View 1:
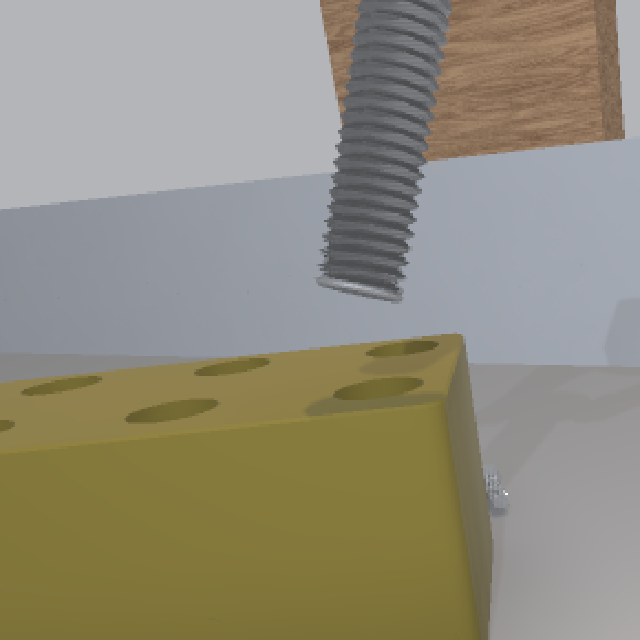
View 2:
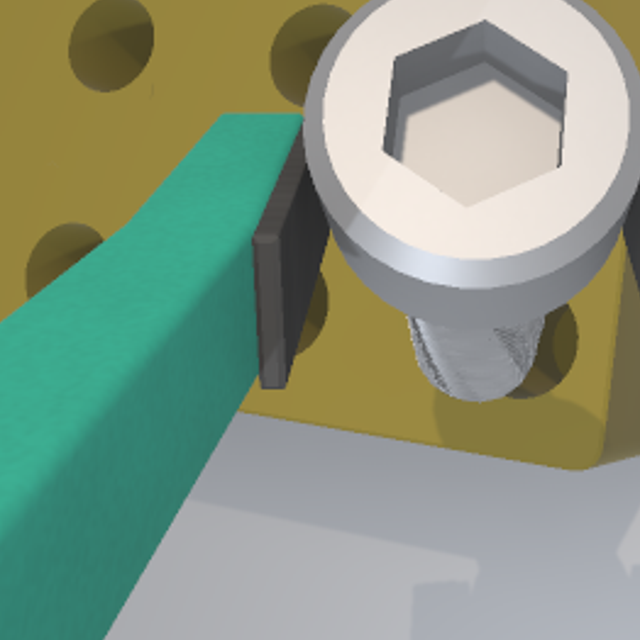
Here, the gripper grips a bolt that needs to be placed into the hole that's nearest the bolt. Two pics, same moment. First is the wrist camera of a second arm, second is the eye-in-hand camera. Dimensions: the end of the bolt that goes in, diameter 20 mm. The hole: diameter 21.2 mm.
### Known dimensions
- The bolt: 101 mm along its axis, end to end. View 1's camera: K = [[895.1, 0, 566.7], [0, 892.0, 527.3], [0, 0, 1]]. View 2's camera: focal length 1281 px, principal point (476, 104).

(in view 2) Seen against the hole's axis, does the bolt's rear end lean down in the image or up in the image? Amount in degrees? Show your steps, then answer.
Tip at (476, 341)
50 mm back along its center line: (476, 260)
If it were straight, that would be at (342, 331)
The difference has a component of 81.5 px up in the image
At about 8.08 px/mm, that's 81.5 / 8.08 = 10.1 mm
Its rear end leans asin(10.1 / 50) = 12° that way, so its tip points down in the image
Answer: 12° up
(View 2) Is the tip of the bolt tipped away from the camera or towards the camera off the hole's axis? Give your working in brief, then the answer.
Tip at (476, 341)
50 mm back along its center line: (476, 260)
If it were straight, that would be at (342, 331)
The difference has a component of 115.8 px towards the camera
At about 7.41 px/mm, that's 115.8 / 7.41 = 15.6 mm
Its rear end leans asin(15.6 / 50) = 18° that way, so its tip points away from the camera
Answer: away
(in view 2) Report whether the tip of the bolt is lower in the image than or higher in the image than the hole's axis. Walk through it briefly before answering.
Tip at (476, 341), hole at (520, 337)
Gap along the axis ≈ 22.2 mm
Pushed straight in, it lands at (518, 344)
Its miss has a component of 7.3 px down in the image
Scale that way ≈ 5.73 px/mm
Offset = 7.3 / 5.73 = 1.3 mm
Answer: lower
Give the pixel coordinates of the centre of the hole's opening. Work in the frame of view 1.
(378, 388)
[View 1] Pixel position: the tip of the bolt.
(359, 293)
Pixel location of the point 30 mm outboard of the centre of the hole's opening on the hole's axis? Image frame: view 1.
(354, 257)
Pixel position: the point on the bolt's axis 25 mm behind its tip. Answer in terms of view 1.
(377, 180)
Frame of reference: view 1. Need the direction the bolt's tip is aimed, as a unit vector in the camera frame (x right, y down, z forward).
[-0.20, 0.97, 0.15]
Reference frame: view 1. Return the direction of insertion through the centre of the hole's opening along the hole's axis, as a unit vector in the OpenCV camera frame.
[0.10, 0.92, 0.38]
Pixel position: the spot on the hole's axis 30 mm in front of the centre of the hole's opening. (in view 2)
(462, 332)
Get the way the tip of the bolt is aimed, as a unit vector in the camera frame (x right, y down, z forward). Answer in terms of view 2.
[0.00, 0.38, 0.93]
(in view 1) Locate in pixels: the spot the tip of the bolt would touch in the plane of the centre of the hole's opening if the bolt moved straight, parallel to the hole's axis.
(376, 389)
